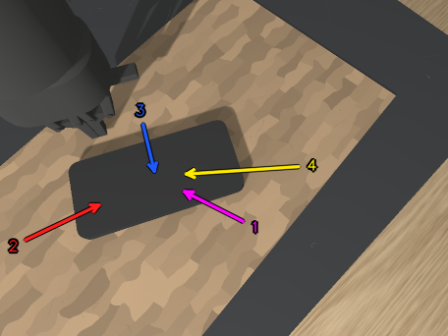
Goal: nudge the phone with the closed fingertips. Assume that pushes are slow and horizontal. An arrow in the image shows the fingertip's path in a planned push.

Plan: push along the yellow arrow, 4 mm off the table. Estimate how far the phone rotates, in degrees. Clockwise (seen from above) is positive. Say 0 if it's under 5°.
0
